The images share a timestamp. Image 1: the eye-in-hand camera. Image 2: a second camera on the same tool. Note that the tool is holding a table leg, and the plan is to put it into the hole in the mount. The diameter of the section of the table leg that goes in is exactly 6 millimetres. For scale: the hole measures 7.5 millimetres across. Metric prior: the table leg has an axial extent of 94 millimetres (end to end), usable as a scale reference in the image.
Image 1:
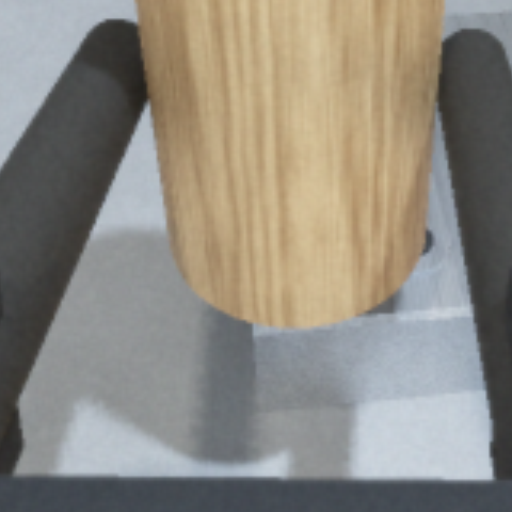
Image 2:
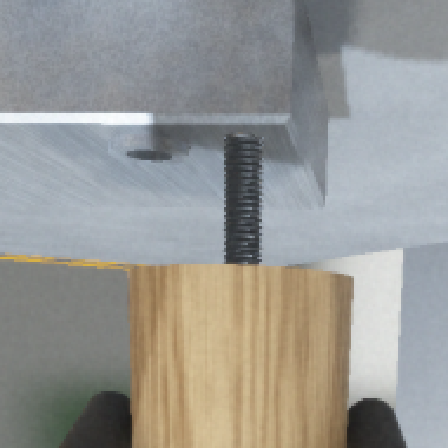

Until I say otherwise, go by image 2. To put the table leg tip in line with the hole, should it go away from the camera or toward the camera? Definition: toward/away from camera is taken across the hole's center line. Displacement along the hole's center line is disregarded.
away
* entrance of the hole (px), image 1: (409, 239)
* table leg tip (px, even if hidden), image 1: (301, 310)
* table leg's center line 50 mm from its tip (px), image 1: (293, 42)
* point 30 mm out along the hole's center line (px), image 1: (423, 95)
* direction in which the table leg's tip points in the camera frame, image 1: [-0.04, 0.73, 0.68]
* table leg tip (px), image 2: (243, 138)
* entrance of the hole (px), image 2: (149, 155)
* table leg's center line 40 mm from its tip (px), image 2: (240, 409)
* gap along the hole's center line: 0 mm
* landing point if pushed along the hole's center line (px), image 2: (244, 136)
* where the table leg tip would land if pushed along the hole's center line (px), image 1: (301, 311)
